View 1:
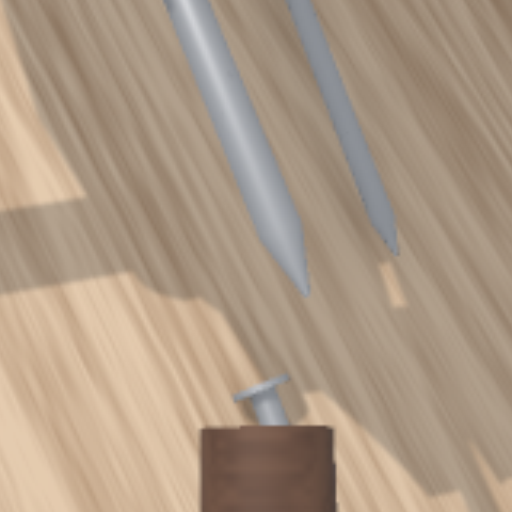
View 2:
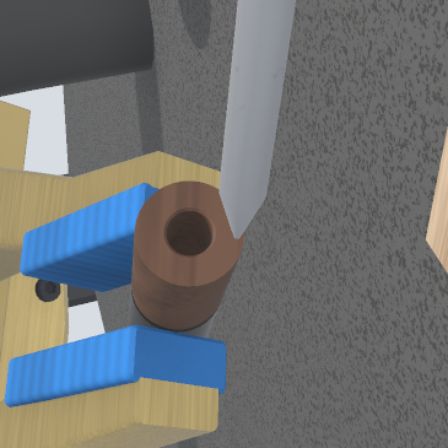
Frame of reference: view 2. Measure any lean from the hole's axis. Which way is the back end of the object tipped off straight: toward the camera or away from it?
The back end is tipped away from the camera.
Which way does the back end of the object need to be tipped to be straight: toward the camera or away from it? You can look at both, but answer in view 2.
The back end needs to be tipped toward the camera.
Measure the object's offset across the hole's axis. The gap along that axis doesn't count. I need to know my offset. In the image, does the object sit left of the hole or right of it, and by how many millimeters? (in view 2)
Right of it, 4.5 mm
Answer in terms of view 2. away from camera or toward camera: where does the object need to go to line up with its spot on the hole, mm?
away from camera, 2.8 mm
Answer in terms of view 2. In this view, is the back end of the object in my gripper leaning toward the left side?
Yes
